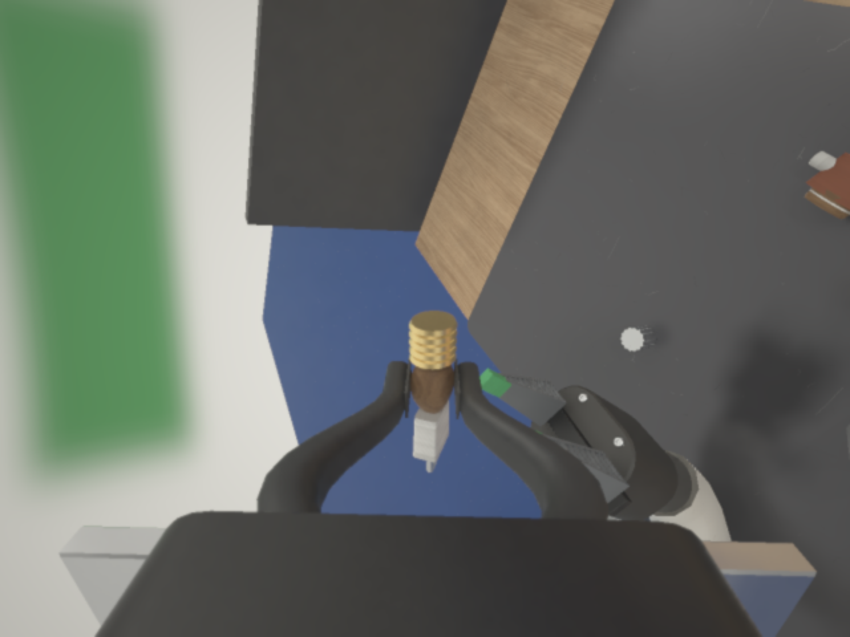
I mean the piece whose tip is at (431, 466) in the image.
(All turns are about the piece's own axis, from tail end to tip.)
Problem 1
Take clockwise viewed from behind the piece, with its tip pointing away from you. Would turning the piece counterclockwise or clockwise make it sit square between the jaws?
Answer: Counterclockwise
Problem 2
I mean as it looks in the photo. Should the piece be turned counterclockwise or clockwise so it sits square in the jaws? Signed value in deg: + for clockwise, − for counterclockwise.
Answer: -18.4
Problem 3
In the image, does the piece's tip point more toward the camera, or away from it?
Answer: Away
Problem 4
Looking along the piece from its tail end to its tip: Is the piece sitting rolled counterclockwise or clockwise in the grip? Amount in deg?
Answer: 18.4° clockwise
